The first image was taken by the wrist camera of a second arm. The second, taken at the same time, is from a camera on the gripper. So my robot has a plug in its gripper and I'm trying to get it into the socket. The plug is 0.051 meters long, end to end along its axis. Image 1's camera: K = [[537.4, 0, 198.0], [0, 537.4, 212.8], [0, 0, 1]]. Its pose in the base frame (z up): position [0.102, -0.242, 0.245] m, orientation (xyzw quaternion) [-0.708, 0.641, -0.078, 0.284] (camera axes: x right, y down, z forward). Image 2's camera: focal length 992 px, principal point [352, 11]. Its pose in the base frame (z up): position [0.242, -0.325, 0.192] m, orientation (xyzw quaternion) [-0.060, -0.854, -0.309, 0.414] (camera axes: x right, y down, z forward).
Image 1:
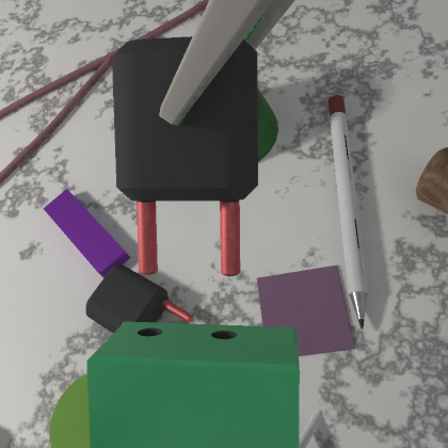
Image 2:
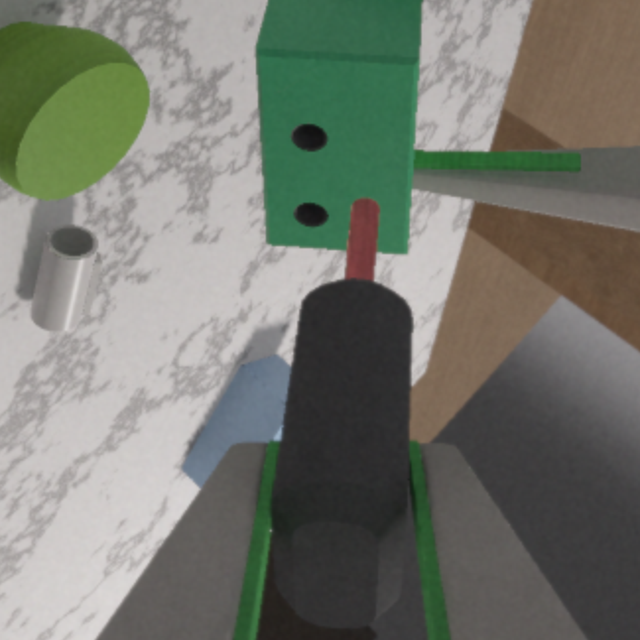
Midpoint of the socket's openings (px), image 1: [186, 333]
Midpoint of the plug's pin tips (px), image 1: [188, 273]
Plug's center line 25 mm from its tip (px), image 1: [186, 163]
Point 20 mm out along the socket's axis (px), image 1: [184, 255]
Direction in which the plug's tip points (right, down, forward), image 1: [0.02, 0.99, 0.11]
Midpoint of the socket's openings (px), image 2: [310, 177]
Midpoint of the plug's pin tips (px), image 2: [364, 247]
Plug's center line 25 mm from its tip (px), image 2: [352, 384]
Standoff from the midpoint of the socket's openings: 17.8 mm
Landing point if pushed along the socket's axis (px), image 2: [372, 169]
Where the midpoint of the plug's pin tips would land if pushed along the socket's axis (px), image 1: [190, 349]
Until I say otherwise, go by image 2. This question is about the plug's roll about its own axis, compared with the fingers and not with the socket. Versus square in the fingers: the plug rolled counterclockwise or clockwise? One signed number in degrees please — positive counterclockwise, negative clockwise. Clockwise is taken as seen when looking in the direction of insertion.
0
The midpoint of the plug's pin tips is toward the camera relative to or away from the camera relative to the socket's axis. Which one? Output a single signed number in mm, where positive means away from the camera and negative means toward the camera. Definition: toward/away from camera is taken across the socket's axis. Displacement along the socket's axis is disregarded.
-3.9
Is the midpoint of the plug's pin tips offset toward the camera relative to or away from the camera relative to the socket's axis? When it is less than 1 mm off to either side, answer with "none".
Toward
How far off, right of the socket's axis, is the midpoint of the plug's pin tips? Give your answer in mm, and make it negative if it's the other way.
10.7
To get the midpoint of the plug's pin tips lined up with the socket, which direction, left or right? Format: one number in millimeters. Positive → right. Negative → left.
-10.7
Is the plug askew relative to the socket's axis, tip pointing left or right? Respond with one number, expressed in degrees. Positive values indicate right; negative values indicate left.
0
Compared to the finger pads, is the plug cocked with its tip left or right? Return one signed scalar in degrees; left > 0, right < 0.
-4
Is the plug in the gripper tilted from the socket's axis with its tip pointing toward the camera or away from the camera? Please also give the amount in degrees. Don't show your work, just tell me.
0°
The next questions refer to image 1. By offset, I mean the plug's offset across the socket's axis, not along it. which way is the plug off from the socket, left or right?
right
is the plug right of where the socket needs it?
yes
